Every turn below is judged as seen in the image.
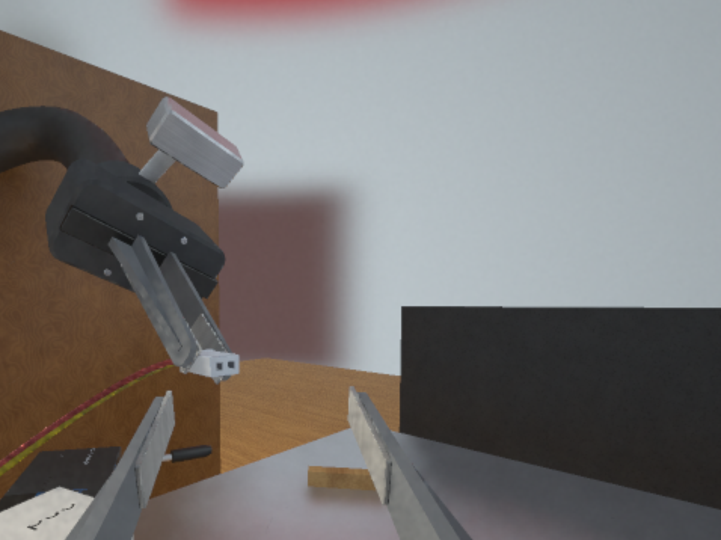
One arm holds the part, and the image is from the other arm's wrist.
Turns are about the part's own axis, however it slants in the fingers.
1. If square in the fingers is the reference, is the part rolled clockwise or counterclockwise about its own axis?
Counterclockwise
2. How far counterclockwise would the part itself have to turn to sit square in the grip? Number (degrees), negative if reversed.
-22
